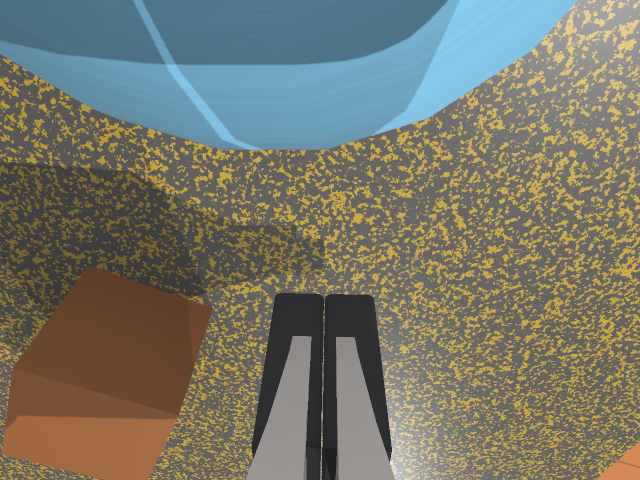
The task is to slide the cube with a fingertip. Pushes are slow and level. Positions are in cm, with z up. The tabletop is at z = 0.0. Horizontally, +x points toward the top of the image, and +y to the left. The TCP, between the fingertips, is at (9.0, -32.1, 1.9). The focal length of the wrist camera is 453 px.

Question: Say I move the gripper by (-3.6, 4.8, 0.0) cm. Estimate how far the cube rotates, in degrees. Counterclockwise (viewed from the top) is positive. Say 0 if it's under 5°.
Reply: -43

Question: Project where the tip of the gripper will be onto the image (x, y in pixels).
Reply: (134, 416)

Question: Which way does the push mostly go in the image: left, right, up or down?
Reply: left
